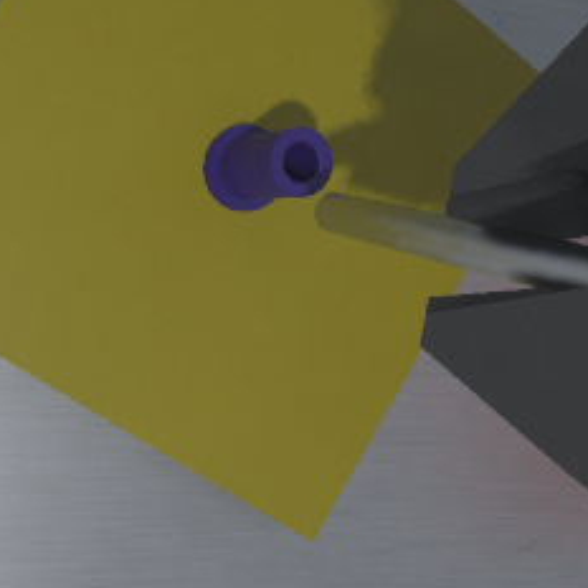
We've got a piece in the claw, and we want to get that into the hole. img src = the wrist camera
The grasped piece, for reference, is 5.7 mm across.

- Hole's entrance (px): x=302, y=162
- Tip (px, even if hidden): x=329, y=211
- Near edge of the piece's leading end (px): x=316, y=212
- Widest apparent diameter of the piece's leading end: 31 px
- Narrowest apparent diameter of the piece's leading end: 27 px
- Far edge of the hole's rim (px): x=320, y=161
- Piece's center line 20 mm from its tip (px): x=409, y=230
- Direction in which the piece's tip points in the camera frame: [-0.36, -0.23, 0.91]

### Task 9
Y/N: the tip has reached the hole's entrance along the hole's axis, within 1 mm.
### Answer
No
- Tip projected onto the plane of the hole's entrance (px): x=293, y=211

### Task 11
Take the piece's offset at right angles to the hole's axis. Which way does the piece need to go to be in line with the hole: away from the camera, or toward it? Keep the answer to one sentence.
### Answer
It needs to go away from the camera.

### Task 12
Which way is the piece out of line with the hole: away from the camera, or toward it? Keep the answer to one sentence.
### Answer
It is out of line toward the camera.

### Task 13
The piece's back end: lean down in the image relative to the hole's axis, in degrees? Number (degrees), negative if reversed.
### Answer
7.5

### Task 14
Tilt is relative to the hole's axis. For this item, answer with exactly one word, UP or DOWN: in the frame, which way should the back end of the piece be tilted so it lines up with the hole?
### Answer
UP

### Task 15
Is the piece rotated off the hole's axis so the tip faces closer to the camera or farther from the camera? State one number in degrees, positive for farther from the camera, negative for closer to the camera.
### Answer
-0.9
